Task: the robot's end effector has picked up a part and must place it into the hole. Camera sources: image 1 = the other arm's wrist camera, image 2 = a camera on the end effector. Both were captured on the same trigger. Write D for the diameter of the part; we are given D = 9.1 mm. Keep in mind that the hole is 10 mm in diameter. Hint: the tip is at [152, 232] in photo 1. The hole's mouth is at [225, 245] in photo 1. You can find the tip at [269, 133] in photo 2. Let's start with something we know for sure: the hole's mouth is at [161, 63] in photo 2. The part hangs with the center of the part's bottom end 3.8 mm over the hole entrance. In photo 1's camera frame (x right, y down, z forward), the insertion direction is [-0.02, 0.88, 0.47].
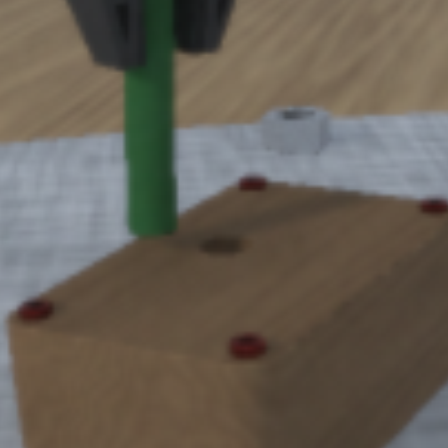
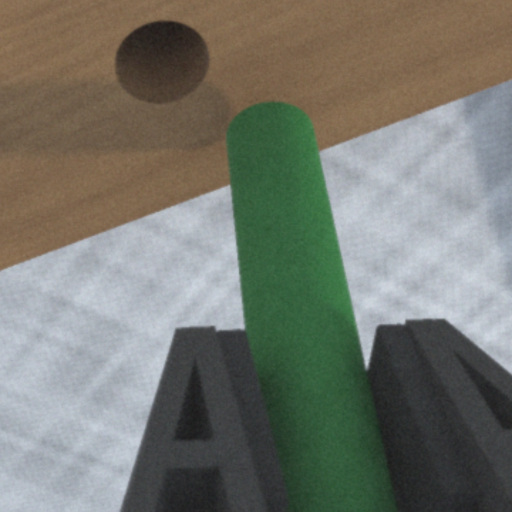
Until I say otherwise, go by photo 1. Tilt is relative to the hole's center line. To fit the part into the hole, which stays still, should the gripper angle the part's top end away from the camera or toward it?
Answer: Angle the top end 7 degrees toward the camera.
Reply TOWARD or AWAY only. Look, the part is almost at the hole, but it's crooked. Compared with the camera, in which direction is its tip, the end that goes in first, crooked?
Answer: TOWARD
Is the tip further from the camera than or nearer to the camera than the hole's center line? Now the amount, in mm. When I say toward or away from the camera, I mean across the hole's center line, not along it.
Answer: 0.4 mm nearer
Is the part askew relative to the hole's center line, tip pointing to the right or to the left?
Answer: left
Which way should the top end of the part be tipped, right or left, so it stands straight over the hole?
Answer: It should be tipped left.
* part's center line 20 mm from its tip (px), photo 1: [149, 122]
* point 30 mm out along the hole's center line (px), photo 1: [217, 85]
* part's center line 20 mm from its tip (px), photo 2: [291, 272]
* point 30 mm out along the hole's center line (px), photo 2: [204, 251]
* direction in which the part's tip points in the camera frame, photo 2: [0.08, -0.61, 0.79]
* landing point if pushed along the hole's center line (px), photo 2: [262, 114]
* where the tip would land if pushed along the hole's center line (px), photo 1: [154, 251]
